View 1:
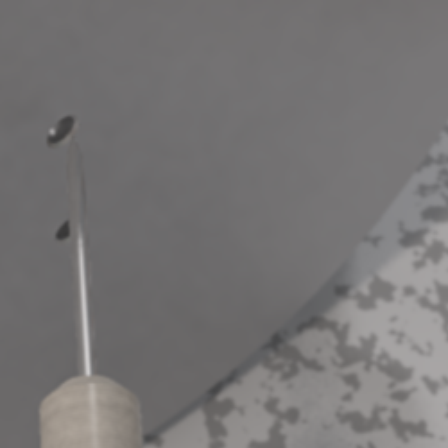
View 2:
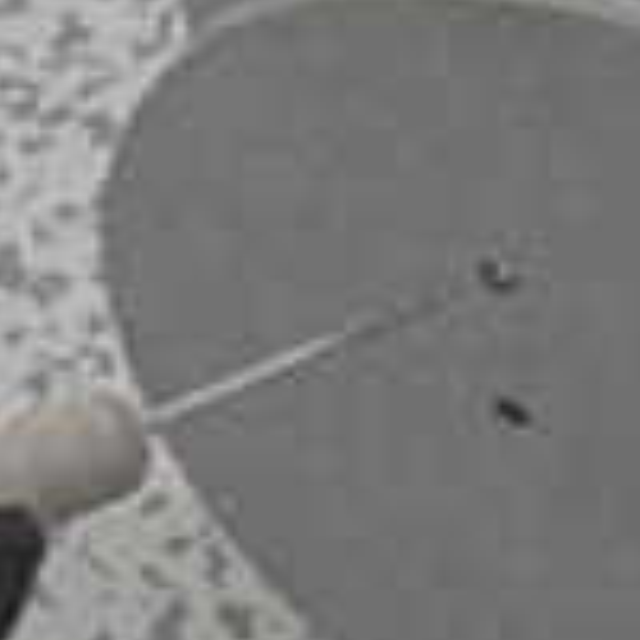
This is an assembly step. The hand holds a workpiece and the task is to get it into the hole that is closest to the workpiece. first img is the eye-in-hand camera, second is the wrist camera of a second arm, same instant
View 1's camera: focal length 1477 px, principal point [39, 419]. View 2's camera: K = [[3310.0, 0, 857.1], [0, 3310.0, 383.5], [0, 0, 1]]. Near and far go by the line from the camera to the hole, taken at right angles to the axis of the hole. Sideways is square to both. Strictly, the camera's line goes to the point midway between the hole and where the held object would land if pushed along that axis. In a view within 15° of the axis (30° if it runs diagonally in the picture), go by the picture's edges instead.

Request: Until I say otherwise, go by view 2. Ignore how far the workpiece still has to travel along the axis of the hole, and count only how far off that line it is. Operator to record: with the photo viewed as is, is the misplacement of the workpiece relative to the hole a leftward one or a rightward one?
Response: Leftward
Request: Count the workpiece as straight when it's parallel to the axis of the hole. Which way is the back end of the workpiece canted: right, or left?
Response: It's canted left.
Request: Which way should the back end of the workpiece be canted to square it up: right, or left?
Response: It should be canted right.
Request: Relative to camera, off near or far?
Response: Near
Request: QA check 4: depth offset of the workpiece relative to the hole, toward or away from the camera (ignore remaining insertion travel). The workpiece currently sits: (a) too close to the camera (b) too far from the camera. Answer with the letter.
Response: a
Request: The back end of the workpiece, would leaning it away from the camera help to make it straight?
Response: No
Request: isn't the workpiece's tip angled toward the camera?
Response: yes
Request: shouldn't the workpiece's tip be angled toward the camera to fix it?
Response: no
